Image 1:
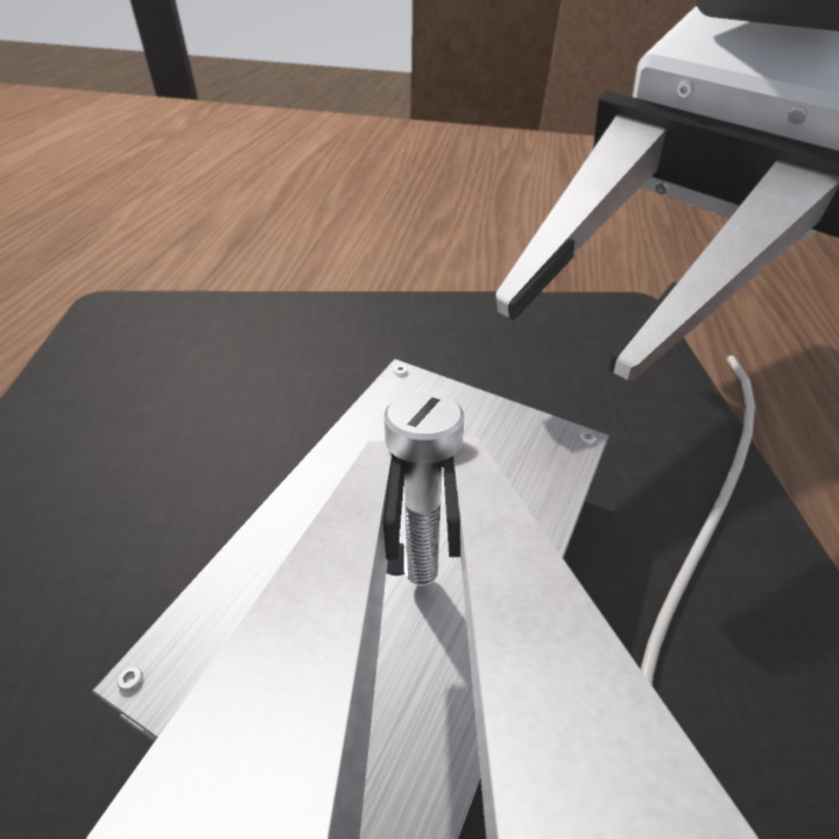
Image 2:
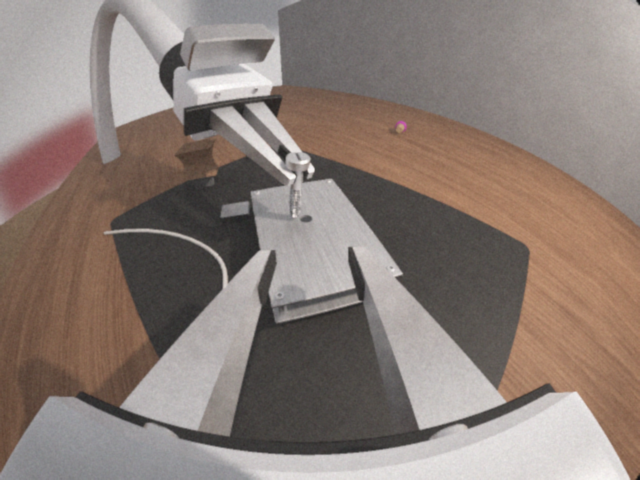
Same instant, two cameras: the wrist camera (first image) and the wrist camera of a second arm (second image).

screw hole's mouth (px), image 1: (396, 558)
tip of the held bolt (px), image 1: (421, 572)
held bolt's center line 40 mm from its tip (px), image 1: (423, 440)
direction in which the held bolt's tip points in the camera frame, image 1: [-0.01, 0.81, 0.58]
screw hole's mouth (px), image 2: (306, 218)
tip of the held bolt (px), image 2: (294, 214)
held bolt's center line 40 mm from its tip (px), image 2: (297, 166)
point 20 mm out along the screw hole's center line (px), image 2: (305, 195)
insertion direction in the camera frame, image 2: [0.03, 0.76, 0.64]
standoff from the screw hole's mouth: 4 mm
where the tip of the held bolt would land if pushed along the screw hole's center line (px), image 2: (294, 218)
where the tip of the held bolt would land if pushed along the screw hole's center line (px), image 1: (421, 581)

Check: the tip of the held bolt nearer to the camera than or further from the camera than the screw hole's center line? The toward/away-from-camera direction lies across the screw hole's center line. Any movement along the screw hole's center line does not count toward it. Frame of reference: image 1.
nearer

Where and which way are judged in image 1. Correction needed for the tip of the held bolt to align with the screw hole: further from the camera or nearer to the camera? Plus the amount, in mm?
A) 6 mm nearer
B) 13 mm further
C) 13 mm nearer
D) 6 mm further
D

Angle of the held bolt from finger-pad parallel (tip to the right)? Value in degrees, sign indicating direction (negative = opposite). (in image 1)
-3

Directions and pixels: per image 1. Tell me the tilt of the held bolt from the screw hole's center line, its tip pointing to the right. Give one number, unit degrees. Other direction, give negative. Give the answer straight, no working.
1

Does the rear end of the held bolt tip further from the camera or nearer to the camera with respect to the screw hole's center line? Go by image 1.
further

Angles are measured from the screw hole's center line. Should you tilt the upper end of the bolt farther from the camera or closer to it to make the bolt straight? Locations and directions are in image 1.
closer
